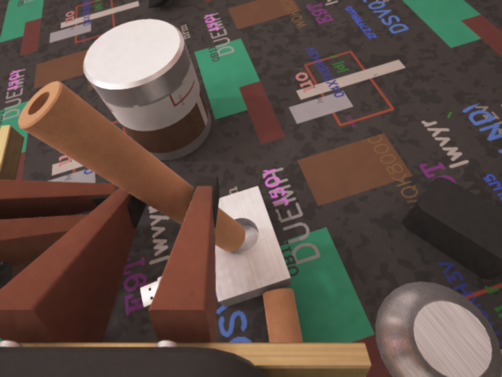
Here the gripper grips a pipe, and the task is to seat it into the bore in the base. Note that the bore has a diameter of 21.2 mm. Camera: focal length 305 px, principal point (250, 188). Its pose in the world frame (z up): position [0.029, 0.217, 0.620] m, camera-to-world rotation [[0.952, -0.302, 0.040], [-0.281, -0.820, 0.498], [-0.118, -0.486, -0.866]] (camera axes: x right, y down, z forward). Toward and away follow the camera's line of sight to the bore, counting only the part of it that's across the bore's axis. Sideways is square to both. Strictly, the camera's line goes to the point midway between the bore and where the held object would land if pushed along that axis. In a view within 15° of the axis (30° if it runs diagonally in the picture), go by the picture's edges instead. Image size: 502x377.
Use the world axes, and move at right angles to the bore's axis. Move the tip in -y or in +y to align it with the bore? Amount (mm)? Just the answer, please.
+y, 2 mm
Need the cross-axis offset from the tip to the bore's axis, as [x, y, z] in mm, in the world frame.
[5.0, 1.8, 0.0]
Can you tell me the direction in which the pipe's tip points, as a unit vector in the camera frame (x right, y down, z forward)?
[0.44, 0.46, 0.77]
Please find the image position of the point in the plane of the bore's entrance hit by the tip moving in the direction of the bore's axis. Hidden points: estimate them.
(233, 239)
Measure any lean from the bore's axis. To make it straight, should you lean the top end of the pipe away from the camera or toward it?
toward
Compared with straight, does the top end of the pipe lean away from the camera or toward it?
away
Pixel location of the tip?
(232, 237)
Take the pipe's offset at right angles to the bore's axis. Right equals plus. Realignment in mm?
5 mm
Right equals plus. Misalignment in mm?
-5 mm
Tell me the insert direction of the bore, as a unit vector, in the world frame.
[0.00, 0.00, -1.00]
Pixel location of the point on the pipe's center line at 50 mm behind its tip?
(177, 199)
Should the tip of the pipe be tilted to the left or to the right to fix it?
The tip should be tilted to the left.
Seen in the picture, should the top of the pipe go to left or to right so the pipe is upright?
right
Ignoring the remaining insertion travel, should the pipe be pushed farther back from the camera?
Yes.
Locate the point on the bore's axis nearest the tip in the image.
(239, 231)
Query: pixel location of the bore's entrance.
(240, 234)
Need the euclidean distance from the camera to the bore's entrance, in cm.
18.2 cm
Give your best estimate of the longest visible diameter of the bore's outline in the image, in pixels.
36 px
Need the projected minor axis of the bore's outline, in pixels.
33 px
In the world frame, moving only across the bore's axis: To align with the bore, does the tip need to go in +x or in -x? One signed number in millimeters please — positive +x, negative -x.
5
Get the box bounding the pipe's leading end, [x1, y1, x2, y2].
[219, 223, 245, 251]
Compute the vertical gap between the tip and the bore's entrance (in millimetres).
4 mm
